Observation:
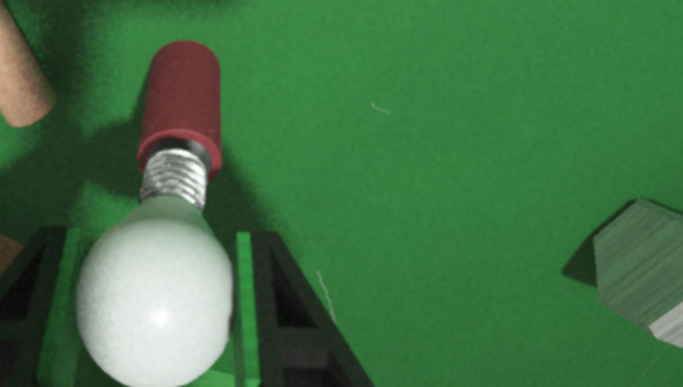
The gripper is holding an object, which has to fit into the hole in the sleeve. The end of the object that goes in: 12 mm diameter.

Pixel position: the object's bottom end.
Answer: [176, 170]

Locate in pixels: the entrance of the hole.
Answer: [179, 162]

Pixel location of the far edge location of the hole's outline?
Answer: [177, 185]

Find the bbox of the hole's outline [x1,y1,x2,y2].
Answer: [147, 138, 211, 185]

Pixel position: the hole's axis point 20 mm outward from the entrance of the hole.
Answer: [174, 242]

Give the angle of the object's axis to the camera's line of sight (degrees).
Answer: 45°

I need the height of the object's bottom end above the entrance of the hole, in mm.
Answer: 8.8 mm

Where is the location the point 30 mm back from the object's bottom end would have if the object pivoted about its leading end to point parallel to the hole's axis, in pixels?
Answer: [166, 315]

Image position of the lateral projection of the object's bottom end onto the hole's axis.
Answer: [177, 194]

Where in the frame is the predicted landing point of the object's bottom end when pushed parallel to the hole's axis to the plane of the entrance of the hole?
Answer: [178, 138]

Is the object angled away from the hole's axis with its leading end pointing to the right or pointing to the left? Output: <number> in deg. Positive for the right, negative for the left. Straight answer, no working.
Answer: 4

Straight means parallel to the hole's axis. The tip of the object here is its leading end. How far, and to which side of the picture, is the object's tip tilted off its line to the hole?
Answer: 4° to the right

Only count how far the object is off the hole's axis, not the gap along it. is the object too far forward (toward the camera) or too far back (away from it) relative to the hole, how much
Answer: too far forward, 6.6 mm

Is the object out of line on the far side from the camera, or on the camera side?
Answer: On the camera side, 6.6 mm.

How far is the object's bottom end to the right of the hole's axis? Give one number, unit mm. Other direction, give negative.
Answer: -0.4

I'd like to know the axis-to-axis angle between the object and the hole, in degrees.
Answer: 4°
